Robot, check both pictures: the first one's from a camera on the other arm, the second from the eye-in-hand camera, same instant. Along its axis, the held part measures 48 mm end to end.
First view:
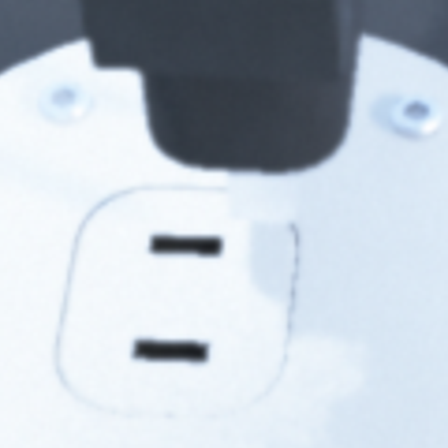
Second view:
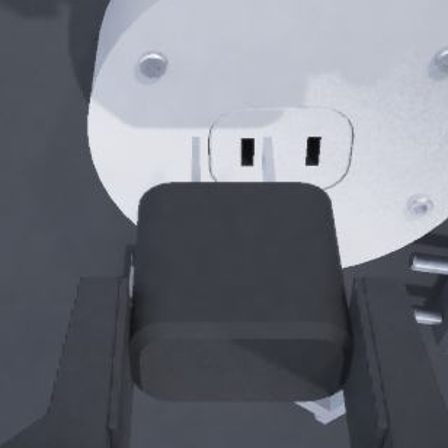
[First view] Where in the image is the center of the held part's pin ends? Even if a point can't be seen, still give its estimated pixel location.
(272, 165)
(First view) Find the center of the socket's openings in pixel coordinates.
(178, 297)
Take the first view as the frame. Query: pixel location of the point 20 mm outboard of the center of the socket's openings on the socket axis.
(160, 167)
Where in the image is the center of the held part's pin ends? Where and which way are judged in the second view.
(231, 148)
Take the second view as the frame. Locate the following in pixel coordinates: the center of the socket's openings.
(280, 152)
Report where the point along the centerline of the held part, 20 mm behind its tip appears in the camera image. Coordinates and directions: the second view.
(234, 229)
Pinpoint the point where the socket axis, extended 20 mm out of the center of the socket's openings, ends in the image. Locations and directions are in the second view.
(288, 226)
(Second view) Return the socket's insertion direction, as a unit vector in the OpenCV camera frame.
[0.00, -0.67, 0.75]
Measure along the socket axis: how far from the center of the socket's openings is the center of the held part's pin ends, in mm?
8.8 mm
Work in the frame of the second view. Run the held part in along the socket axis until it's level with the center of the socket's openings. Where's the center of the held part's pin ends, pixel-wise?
(229, 117)
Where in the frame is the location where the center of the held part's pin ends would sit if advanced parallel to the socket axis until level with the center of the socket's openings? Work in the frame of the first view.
(277, 221)
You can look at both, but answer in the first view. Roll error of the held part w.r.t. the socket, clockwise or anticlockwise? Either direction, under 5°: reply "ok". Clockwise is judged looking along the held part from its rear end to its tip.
ok
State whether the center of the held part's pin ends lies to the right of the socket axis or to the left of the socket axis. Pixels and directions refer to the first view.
right
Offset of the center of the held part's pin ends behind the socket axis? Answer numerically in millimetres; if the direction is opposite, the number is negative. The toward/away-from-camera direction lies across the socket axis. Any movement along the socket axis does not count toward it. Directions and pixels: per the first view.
7.9
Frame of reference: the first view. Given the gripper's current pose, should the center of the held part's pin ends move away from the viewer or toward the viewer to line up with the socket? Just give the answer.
toward
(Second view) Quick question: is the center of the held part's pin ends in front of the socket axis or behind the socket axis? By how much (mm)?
9.5 mm in front
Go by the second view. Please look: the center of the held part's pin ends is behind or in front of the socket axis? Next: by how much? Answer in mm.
9.5 mm in front
